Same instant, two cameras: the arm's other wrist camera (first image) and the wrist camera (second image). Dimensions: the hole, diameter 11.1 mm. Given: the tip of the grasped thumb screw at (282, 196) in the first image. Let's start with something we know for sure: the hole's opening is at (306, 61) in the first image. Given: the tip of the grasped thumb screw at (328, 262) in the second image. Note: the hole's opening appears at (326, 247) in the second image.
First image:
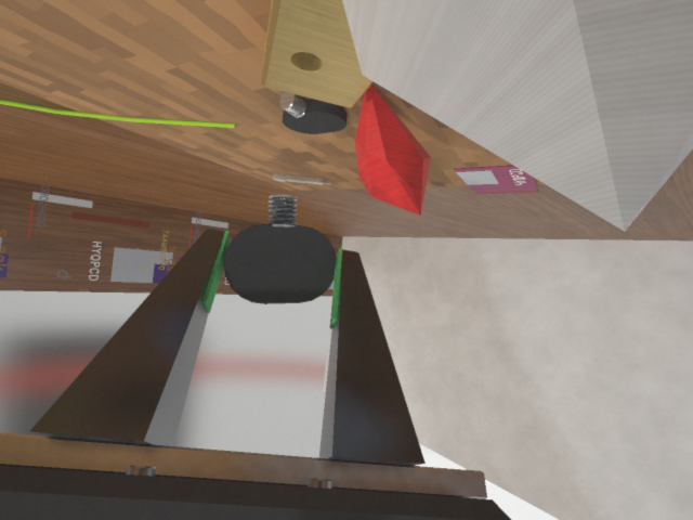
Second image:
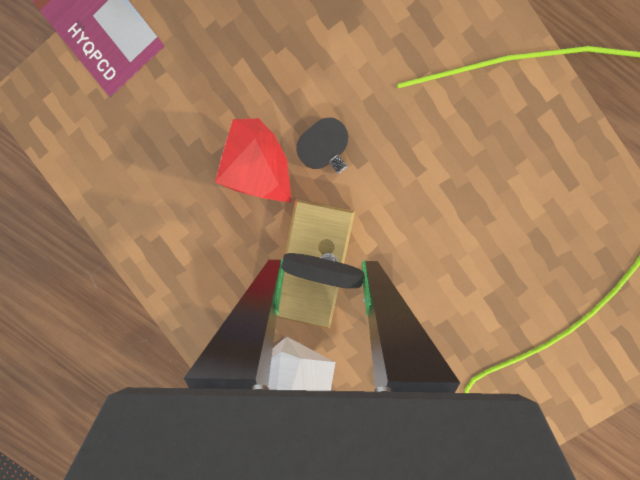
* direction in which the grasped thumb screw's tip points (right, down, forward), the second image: [0.15, -0.08, 0.99]
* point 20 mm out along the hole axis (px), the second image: (325, 251)
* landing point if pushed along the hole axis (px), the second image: (331, 250)
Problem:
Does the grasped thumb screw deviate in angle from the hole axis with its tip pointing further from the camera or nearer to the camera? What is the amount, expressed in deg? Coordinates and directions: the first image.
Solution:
0°
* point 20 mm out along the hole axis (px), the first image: (300, 118)
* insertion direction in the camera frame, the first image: [0.10, -0.99, 0.01]
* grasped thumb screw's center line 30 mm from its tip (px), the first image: (281, 284)
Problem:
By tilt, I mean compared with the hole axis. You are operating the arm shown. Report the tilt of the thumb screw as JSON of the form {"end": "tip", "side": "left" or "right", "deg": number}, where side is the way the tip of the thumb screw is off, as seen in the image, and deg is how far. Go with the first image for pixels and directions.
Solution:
{"end": "tip", "side": "left", "deg": 5}
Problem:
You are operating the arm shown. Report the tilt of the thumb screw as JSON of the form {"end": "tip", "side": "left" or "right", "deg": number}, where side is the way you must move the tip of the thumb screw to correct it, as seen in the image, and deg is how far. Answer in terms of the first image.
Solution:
{"end": "tip", "side": "right", "deg": 5}
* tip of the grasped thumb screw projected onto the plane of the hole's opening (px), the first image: (297, 56)
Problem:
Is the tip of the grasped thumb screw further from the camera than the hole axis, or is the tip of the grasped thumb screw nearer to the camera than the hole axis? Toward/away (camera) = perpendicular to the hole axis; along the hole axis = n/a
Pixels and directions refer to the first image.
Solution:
nearer
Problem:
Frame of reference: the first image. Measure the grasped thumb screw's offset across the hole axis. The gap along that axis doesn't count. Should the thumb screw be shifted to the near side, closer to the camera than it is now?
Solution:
No
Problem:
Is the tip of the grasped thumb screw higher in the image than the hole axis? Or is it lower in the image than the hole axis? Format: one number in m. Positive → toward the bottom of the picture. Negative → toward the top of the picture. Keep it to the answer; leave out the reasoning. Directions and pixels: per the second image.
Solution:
0.0021
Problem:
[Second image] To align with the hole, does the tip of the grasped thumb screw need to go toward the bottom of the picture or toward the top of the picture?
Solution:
up
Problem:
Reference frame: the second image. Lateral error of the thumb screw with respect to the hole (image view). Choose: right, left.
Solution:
Right
